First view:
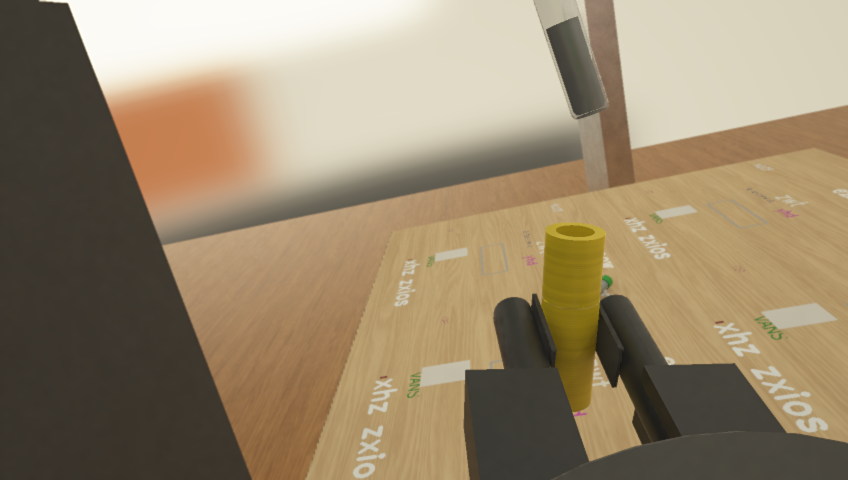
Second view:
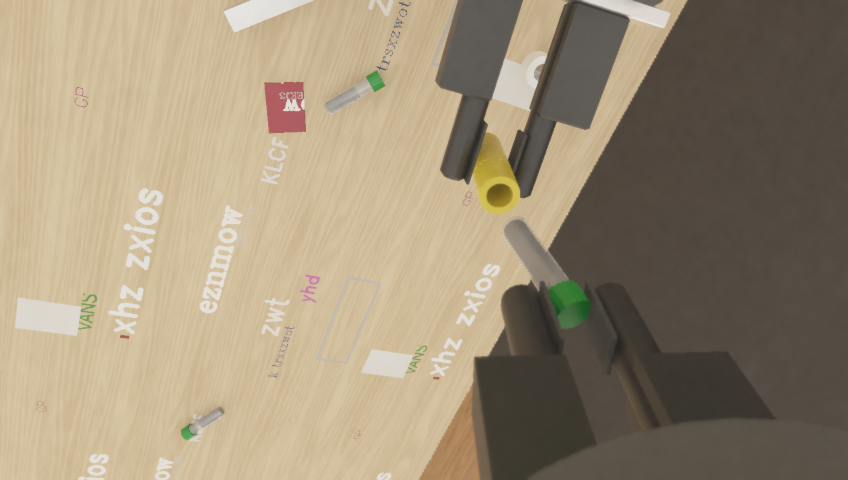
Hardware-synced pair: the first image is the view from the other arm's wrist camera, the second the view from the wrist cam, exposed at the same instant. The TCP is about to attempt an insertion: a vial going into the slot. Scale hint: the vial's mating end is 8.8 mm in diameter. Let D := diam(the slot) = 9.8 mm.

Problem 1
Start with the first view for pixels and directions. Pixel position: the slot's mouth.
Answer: (575, 230)
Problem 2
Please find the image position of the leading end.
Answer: (591, 113)
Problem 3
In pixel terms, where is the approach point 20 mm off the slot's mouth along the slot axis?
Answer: (580, 153)
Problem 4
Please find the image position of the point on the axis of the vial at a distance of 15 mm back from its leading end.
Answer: (571, 51)
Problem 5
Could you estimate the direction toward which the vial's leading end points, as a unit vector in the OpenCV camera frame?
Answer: [0.36, 0.91, 0.19]
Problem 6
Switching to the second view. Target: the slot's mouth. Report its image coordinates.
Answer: (499, 195)
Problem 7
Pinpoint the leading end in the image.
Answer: (512, 226)
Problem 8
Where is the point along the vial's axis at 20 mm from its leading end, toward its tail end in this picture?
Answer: (541, 268)
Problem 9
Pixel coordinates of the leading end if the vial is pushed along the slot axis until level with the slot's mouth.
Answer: (499, 187)
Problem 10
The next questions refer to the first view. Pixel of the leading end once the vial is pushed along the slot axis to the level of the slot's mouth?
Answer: (582, 234)
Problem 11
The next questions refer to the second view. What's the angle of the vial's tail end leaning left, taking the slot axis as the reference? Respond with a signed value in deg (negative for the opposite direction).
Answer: -12
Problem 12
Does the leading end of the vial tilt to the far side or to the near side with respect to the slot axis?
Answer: near side
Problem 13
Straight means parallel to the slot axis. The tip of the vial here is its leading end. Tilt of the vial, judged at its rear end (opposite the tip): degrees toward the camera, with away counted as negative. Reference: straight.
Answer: -18°
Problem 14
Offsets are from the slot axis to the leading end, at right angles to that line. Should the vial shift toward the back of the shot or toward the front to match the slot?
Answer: Toward the back
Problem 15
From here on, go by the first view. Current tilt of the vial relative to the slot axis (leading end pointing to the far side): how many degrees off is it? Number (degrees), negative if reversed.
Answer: -1
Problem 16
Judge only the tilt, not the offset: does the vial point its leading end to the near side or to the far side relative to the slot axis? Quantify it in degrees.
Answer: near side, 1°
